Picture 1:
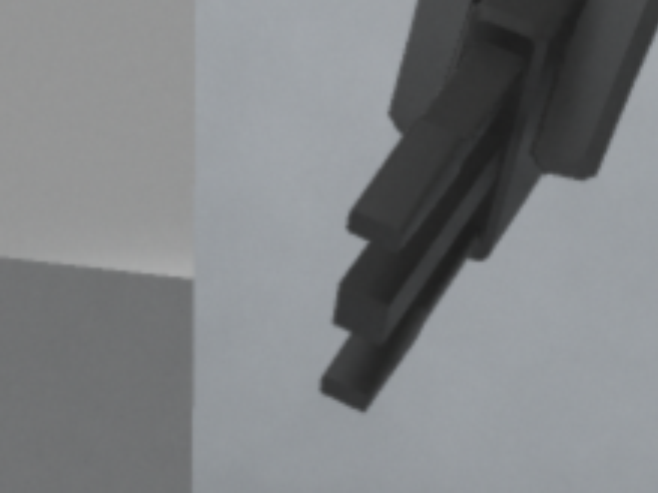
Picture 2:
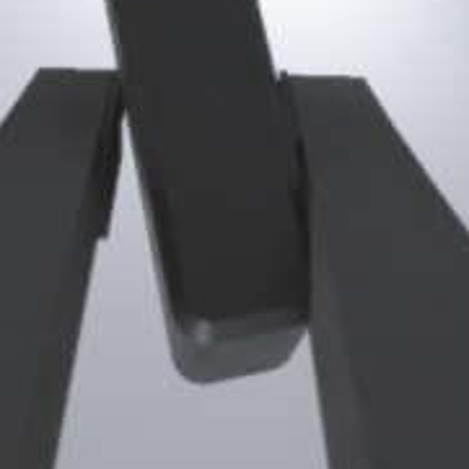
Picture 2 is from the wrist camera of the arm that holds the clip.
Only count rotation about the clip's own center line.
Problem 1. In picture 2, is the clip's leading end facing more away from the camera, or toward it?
Away
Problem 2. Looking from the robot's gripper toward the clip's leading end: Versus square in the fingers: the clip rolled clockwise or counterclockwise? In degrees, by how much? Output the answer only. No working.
Counterclockwise, 13 degrees
